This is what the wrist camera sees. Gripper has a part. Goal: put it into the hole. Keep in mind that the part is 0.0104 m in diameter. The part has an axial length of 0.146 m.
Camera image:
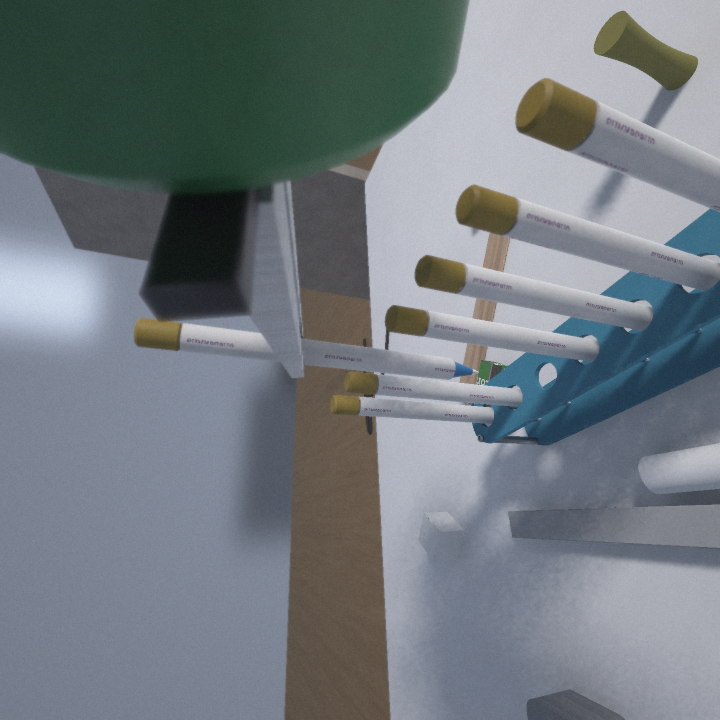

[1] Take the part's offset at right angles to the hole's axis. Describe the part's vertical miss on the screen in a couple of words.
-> Too far down
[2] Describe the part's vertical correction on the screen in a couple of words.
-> Move it up
